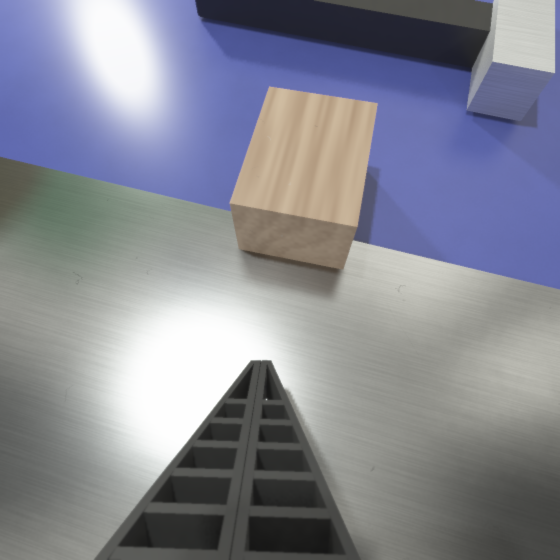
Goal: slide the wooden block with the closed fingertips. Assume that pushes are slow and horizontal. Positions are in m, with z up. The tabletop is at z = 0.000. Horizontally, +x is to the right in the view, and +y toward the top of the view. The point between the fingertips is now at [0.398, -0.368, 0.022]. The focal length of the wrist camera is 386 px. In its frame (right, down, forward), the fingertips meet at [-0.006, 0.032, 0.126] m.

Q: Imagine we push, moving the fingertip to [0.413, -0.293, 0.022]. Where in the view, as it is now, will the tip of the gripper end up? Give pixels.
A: [302, 190]

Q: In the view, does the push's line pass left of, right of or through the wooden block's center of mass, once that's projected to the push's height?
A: Through it

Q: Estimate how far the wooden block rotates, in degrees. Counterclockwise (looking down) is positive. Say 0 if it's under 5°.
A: 0
